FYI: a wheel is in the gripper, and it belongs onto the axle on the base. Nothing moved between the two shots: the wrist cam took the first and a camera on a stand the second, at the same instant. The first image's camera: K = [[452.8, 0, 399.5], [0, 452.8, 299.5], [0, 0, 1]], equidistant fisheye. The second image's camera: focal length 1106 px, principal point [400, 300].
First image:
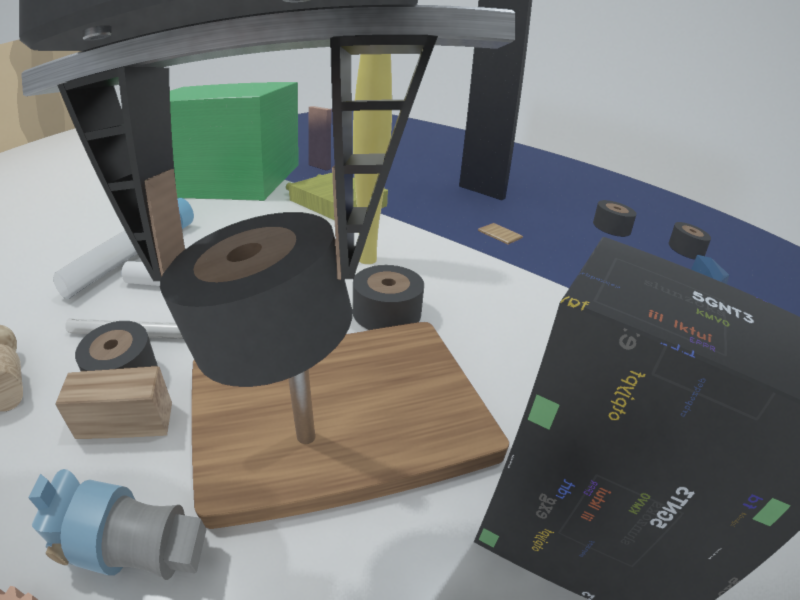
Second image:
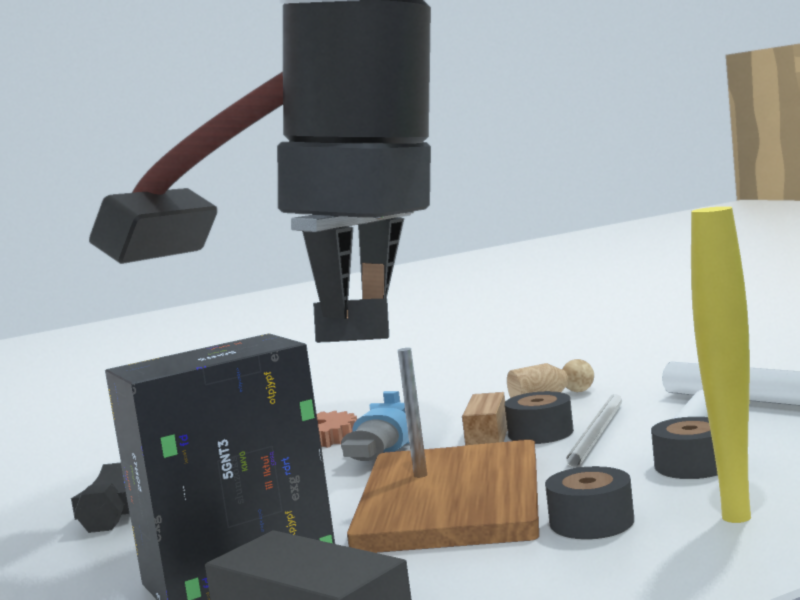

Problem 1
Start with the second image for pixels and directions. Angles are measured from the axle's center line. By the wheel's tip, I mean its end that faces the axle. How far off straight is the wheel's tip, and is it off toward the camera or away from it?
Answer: 11°, toward the camera
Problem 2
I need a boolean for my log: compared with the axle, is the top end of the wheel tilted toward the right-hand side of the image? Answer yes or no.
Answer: yes
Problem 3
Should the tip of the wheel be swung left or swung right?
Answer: It should be swung right.
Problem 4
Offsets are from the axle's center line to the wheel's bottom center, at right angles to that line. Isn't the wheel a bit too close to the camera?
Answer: No
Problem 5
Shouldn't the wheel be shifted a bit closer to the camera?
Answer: Yes
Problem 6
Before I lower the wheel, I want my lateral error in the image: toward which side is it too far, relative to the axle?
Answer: The left.
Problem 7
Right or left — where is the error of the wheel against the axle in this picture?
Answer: Left
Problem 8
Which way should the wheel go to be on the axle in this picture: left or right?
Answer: right
